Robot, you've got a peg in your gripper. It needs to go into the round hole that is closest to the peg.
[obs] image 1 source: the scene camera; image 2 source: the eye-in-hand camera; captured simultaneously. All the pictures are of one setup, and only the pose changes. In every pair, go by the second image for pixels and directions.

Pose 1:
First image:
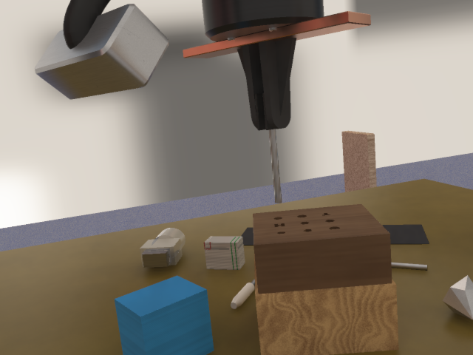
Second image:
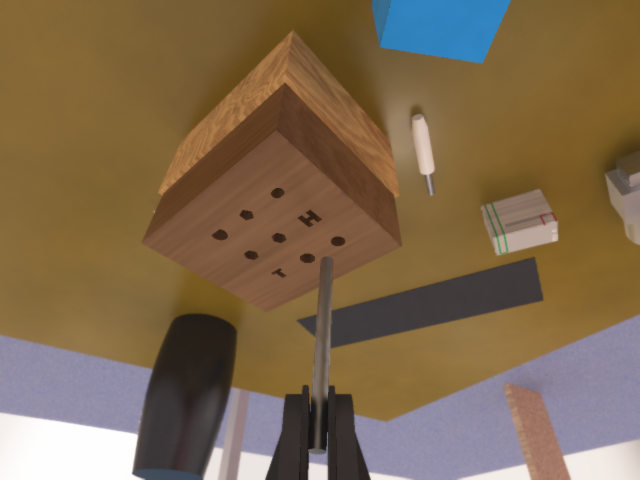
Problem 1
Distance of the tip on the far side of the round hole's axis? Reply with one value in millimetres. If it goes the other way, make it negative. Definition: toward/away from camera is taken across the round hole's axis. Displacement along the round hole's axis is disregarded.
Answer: -3.3

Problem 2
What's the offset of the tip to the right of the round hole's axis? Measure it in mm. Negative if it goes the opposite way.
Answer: -4.1
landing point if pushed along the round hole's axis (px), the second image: (327, 235)

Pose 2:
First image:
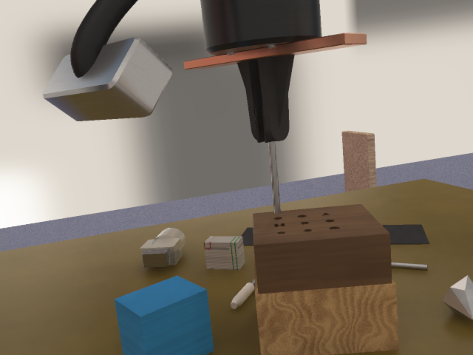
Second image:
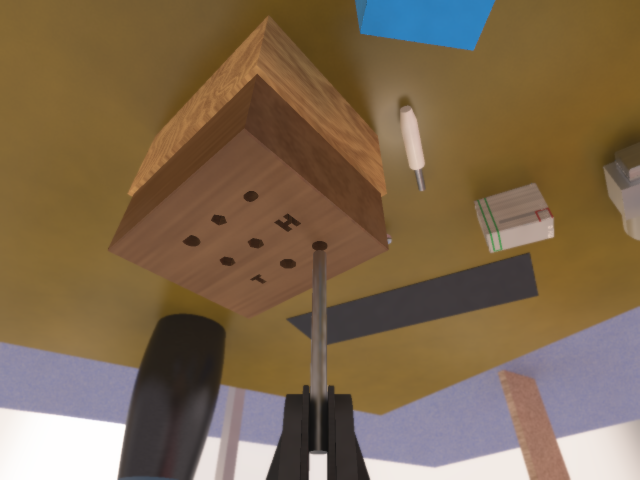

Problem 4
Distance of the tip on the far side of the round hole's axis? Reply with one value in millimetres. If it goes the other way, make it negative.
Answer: 0.0

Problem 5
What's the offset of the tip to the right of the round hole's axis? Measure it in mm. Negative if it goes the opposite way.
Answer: 0.0
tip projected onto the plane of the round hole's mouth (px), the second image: (319, 246)
